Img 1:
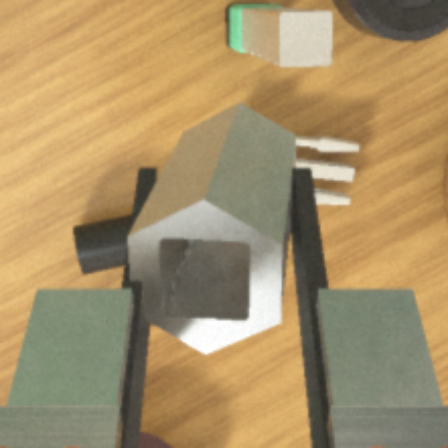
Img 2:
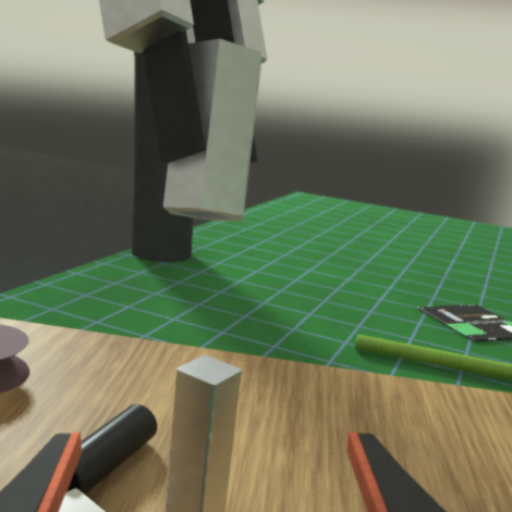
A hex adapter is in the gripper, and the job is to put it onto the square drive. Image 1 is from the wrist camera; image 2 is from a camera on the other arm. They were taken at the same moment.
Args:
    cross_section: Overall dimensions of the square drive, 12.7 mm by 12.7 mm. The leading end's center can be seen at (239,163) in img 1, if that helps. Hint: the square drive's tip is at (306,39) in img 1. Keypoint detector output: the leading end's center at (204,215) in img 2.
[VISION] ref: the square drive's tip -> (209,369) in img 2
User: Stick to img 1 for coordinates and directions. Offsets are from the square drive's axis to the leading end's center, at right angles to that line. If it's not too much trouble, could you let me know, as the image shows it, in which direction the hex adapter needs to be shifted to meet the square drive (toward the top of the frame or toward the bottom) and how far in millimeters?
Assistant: Toward the top of the frame, 22.0 mm

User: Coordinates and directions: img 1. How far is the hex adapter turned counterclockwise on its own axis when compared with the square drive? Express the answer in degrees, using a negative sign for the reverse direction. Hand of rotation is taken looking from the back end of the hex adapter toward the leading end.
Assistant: -0.3

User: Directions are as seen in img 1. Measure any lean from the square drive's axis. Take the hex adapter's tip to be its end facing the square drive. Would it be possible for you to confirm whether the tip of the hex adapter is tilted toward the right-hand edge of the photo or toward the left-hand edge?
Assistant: It is tilted toward the right-hand edge.

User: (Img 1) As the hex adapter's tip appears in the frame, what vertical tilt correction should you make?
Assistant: Tip tilted down

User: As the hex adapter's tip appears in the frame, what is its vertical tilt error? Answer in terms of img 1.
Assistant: Tip tilted up
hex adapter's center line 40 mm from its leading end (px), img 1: (210,260)
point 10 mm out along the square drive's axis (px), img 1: (317,41)
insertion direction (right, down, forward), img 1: [-0.15, -0.25, 0.96]
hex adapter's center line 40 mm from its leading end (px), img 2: (220,77)
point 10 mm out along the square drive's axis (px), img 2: (212,333)
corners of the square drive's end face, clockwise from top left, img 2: (175,368), (204,354), (243,369), (214,385)
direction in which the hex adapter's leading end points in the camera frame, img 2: [-0.12, 0.99, 0.01]
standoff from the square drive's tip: 34.1 mm
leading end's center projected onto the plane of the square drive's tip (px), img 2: (194,324)
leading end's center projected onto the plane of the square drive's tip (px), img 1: (215,133)

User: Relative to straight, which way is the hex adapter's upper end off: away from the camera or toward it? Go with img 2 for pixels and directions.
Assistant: Its upper end is off away from the camera.

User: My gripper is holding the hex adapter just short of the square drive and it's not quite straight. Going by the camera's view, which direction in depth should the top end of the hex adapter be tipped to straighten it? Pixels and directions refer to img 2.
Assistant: Toward the camera
